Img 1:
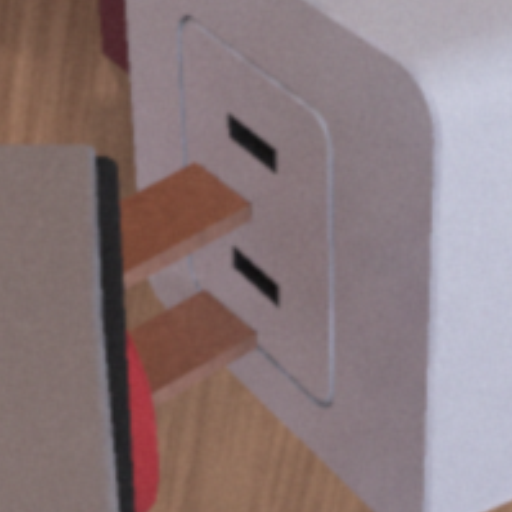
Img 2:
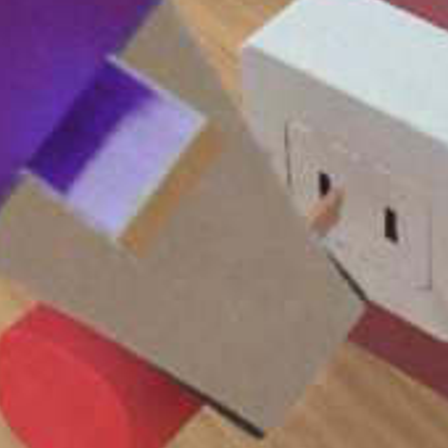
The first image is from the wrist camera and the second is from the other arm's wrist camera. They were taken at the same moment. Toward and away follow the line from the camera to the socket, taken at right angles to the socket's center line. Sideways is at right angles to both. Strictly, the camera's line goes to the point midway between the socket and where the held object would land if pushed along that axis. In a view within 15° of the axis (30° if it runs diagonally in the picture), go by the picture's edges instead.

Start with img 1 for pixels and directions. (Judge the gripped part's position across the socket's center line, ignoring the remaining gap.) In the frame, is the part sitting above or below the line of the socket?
Below
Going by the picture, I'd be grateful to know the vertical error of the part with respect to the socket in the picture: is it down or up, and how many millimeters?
Down, 2 mm
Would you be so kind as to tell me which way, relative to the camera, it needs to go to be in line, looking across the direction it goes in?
Away from the camera
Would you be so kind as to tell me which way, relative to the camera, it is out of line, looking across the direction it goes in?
Toward the camera
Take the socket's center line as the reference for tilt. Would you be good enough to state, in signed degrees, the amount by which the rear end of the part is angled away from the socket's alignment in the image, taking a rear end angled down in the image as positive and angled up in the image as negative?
+8°
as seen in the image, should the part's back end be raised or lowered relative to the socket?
it should be raised.
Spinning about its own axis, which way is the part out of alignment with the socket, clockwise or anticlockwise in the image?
It's out clockwise.
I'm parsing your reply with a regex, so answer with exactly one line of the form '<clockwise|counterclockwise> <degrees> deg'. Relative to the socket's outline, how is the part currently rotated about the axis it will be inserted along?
clockwise 6 deg
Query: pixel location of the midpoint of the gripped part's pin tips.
(230, 253)
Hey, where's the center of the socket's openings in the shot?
(253, 211)
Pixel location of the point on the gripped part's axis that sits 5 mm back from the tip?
(176, 284)
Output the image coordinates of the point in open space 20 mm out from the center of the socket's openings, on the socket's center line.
(30, 290)
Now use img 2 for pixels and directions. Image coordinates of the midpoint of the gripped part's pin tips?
(302, 182)
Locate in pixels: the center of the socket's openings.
(357, 207)
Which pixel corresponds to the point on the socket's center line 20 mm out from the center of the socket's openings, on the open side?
(273, 286)
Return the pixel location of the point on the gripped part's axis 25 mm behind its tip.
(202, 278)
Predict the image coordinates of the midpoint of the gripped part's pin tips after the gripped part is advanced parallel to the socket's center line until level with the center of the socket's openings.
(335, 153)
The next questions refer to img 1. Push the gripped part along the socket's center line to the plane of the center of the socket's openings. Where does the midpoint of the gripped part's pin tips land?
(318, 222)
